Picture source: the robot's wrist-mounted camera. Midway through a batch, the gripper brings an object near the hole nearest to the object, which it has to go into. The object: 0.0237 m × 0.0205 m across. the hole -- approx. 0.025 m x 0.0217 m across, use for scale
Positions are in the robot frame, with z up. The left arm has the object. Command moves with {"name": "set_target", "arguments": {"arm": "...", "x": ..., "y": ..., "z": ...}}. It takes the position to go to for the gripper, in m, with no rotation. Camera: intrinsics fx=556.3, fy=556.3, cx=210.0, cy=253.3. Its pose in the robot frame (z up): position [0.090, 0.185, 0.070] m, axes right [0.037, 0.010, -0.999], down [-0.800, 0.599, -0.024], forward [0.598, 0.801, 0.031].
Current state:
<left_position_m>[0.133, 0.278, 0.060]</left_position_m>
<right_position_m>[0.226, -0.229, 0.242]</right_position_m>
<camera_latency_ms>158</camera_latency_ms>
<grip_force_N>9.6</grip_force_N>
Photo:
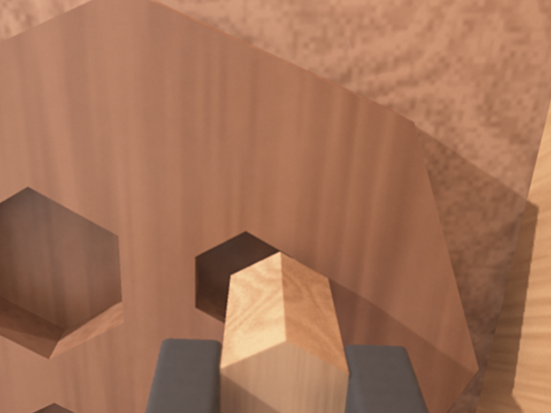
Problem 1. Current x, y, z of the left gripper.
[0.133, 0.278, 0.060]

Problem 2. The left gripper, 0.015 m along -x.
{"name": "set_target", "arguments": {"arm": "left", "x": 0.118, "y": 0.278, "z": 0.060}}
